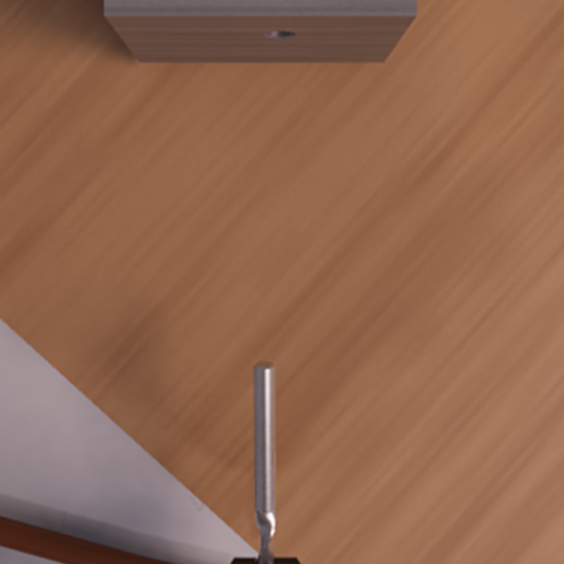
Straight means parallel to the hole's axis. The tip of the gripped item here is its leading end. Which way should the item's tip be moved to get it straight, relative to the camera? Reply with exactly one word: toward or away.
away
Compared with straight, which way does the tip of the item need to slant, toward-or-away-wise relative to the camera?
Away from the camera
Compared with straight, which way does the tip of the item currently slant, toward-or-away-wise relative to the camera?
Toward the camera
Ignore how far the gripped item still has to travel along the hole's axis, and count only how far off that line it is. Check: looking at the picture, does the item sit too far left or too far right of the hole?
Too far left
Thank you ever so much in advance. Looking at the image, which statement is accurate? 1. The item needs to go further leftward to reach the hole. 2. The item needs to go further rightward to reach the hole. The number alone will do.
2
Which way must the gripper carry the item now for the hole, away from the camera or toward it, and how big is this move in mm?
Away from the camera, 3.6 mm.
